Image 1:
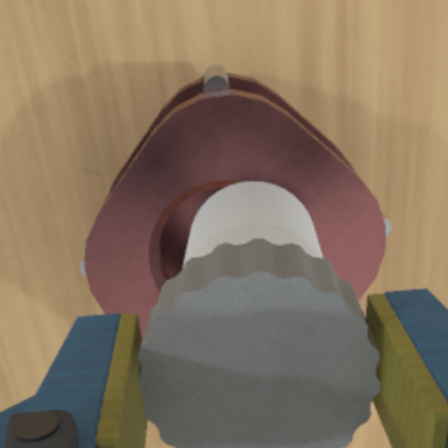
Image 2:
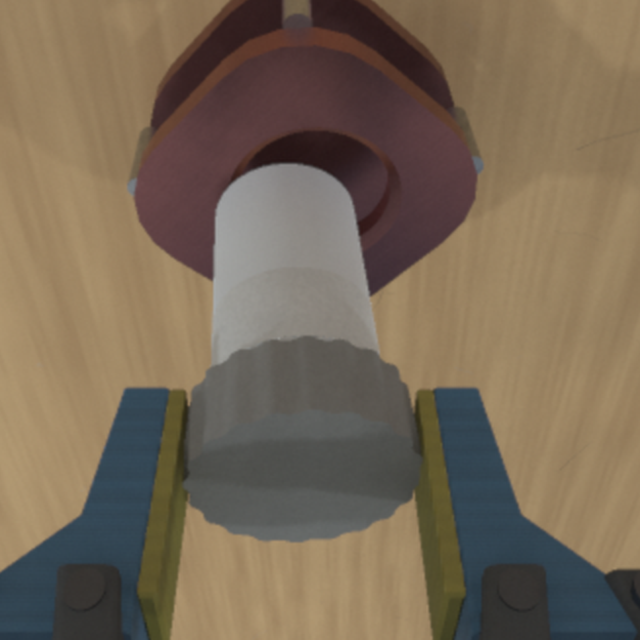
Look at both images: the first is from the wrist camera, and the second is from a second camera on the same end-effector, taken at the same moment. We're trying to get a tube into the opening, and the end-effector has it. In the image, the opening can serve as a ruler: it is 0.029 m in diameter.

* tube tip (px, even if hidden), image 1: (252, 243)
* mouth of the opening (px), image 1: (225, 258)
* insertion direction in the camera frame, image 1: [-0.01, -0.56, 0.83]
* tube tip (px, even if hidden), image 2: (284, 215)
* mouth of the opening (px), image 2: (314, 199)
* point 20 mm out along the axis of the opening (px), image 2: (319, 273)
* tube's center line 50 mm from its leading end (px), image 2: (301, 444)
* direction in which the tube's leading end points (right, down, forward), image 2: [-0.06, -0.62, 0.78]
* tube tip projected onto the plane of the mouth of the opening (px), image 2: (284, 213)
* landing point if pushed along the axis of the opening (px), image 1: (251, 242)
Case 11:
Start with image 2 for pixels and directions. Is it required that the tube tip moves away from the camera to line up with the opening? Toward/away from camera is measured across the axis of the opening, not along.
no
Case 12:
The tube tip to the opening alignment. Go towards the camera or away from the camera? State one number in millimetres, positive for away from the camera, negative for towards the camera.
-3.0
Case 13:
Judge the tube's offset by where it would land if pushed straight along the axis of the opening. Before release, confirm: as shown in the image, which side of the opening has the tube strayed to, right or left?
Left
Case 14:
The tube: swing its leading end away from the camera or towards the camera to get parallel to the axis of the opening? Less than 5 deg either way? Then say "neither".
neither
